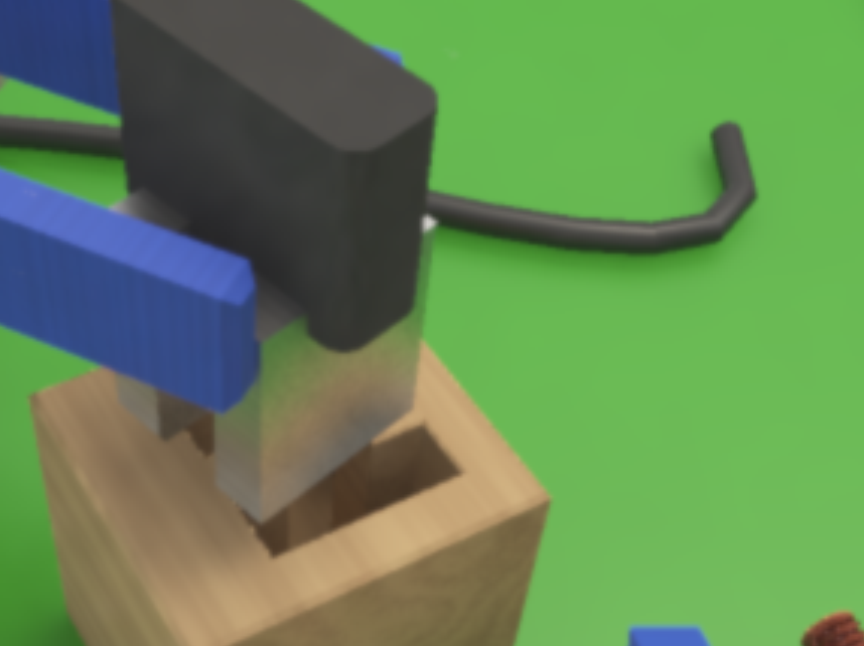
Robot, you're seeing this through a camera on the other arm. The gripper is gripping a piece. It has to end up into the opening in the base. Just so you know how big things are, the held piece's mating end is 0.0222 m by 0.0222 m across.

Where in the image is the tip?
(265, 412)
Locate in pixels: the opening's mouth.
(315, 438)
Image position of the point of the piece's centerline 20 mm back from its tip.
(266, 276)
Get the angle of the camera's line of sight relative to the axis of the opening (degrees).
40
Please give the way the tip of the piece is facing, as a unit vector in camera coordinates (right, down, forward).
[-0.01, 0.57, 0.82]
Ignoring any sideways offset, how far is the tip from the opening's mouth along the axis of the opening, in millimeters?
7.3 mm
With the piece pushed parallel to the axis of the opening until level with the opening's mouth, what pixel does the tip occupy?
(265, 455)
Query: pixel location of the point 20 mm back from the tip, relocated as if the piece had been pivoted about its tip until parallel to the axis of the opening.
(266, 276)
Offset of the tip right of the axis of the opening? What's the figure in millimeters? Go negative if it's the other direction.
-5.5
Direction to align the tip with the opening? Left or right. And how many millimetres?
5.5 mm right
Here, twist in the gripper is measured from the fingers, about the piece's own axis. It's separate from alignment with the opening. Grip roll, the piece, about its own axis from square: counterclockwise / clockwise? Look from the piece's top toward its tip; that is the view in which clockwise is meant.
Clockwise
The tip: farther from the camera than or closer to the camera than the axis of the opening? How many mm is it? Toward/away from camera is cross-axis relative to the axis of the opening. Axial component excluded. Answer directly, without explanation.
2.7 mm closer
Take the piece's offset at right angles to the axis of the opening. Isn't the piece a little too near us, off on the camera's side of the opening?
Yes
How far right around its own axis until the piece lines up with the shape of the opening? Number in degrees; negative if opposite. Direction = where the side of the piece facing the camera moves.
-15
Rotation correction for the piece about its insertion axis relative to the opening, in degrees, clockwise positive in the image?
+15
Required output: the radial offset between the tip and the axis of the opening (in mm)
6.1
